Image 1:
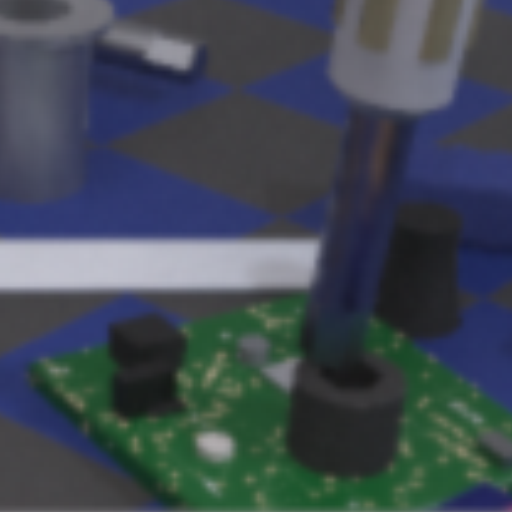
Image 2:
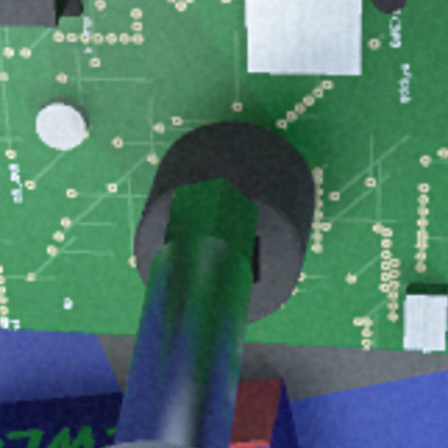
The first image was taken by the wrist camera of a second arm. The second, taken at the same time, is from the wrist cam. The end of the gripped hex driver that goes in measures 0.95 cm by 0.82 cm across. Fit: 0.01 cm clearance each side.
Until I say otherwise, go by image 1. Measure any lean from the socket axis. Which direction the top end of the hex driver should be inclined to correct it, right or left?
It should be inclined to the left.
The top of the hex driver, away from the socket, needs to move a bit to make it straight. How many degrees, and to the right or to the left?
5.1° to the left
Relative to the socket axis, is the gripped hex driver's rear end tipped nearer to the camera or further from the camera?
nearer
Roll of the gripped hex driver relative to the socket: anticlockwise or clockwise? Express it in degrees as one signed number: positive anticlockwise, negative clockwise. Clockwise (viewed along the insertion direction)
-15.1
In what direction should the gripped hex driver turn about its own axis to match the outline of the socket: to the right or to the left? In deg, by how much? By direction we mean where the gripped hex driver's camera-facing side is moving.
15.1° right
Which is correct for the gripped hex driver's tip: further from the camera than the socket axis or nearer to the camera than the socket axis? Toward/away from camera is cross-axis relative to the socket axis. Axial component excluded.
further
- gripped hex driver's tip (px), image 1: (328, 356)
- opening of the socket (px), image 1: (350, 374)
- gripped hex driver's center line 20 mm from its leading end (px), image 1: (356, 232)
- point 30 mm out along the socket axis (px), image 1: (376, 178)
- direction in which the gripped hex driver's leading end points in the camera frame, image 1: [-0.16, 0.78, 0.61]
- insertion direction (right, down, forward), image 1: [-0.08, 0.81, 0.58]
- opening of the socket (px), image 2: (216, 257)
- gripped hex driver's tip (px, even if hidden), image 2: (212, 214)
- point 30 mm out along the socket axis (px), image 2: (164, 441)
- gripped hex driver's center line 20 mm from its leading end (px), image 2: (189, 345)
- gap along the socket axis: 0.5 mm
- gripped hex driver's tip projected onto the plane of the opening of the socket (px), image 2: (213, 211)
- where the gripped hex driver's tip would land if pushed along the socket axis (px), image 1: (328, 359)
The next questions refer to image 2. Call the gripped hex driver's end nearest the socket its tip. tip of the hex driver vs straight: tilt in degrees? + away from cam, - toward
-3.9°
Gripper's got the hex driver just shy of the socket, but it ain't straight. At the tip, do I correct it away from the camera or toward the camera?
Away
